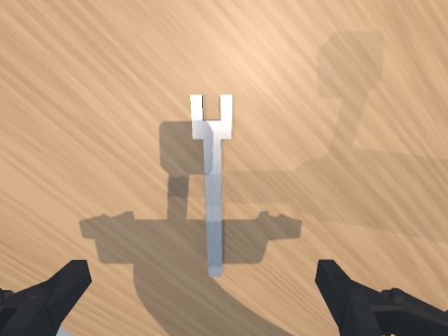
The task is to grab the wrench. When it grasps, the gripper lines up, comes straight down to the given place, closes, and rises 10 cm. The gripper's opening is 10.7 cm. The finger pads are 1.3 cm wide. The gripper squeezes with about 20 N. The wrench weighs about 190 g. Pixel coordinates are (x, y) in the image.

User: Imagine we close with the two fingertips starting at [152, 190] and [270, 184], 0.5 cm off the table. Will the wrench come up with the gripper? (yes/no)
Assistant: yes
